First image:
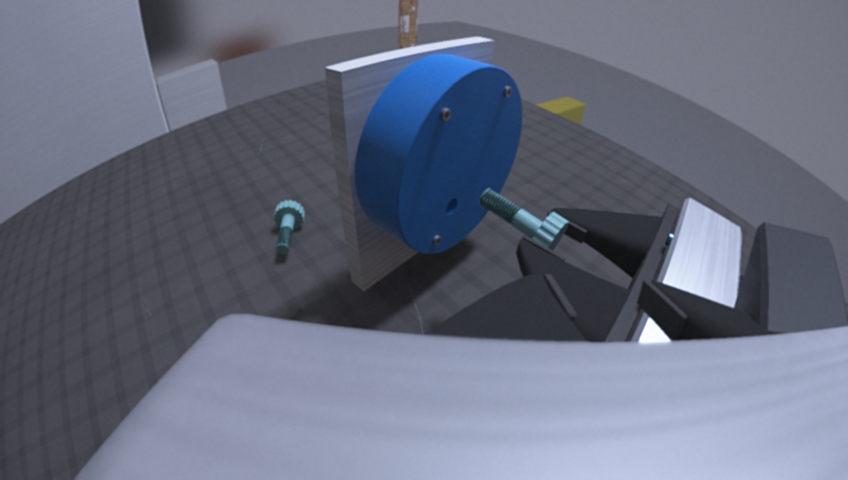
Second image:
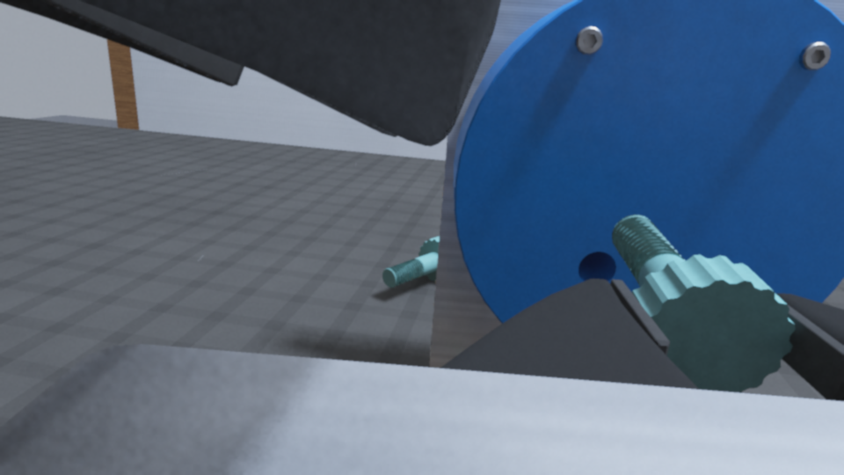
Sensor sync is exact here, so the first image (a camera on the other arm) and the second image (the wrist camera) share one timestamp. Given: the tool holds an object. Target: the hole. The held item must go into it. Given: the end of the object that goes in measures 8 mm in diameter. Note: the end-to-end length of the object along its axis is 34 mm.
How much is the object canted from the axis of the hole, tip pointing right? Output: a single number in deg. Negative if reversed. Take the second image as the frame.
1
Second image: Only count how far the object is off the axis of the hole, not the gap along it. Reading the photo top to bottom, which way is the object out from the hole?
Toward the top
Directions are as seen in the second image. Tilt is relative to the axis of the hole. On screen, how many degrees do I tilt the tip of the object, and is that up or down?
6°, down
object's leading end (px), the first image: (484,196)
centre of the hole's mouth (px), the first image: (451,206)
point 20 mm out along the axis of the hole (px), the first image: (487,226)
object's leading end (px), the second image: (632,233)
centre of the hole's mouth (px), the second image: (597,269)
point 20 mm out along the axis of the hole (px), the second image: (625,309)
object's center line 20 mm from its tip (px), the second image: (672,287)
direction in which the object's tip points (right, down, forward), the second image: [0.06, -0.42, 0.91]
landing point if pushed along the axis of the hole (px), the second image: (607,209)
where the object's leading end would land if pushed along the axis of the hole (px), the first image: (453,180)
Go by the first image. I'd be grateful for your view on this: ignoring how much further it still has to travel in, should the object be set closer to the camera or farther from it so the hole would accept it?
farther
